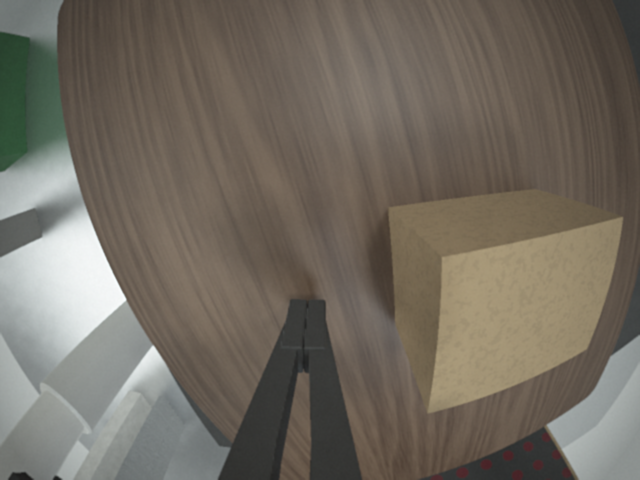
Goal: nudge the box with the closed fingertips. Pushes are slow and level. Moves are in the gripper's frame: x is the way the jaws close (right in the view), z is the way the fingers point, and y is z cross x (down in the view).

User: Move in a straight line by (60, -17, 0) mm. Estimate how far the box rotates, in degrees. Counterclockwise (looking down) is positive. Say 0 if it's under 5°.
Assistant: 0

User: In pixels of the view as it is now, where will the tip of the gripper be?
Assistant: (436, 278)

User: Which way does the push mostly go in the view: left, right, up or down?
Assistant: right

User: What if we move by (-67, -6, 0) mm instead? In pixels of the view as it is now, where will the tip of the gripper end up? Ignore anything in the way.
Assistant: (176, 292)

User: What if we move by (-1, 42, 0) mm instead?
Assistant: (306, 373)

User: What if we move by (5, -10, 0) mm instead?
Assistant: (319, 292)

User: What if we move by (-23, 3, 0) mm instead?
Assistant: (259, 314)
